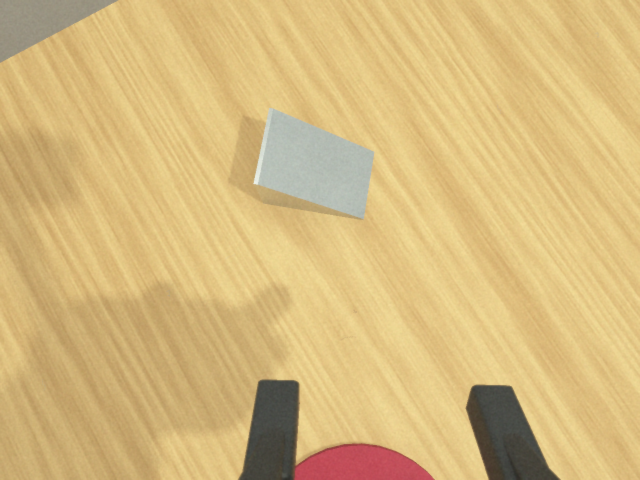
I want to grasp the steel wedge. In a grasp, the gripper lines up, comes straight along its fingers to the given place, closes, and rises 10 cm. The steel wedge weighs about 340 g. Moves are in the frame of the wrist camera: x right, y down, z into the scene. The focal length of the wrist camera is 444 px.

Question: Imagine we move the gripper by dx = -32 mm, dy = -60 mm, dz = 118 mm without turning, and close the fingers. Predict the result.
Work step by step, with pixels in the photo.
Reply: Open fingertips: [247, 197] and [329, 199]
Their height above the table: 16 mm
Way in: a finger hits the steel wedge at [329, 208].
Answer: A finger hits the steel wedge on the way in.

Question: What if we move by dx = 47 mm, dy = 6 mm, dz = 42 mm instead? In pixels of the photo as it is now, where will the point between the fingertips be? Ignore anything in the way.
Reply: [501, 368]

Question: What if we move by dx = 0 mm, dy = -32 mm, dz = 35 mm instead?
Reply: [368, 259]

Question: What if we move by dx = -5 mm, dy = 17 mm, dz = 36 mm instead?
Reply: [352, 407]

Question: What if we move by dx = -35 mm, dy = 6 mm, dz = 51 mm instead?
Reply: [266, 362]

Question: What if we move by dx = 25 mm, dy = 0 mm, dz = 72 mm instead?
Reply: [418, 333]

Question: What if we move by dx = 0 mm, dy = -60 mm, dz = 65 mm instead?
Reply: [360, 185]

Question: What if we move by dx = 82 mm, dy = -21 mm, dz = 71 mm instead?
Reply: [559, 284]
